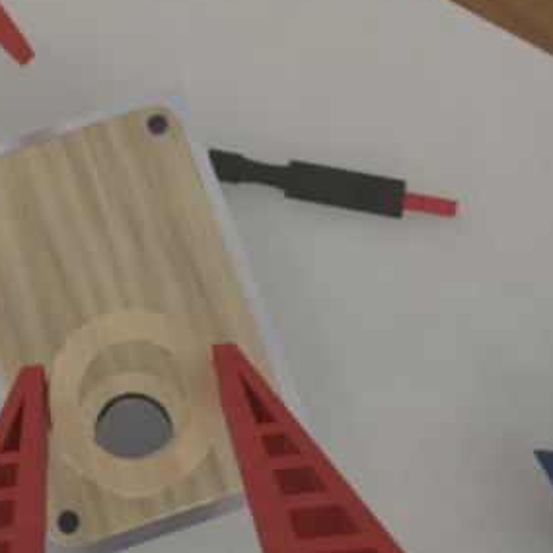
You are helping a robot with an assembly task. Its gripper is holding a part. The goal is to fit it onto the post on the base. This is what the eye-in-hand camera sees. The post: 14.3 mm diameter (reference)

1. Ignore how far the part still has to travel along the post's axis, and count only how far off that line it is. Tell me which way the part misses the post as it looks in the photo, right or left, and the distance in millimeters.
Left, 0.7 millimeters
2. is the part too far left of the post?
yes
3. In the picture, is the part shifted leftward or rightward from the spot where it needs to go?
It's shifted leftward.
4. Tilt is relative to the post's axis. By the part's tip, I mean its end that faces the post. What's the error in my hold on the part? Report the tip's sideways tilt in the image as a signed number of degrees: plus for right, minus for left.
-11°
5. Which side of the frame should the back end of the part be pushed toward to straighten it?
Left
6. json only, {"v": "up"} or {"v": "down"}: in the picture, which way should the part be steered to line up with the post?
{"v": "down"}
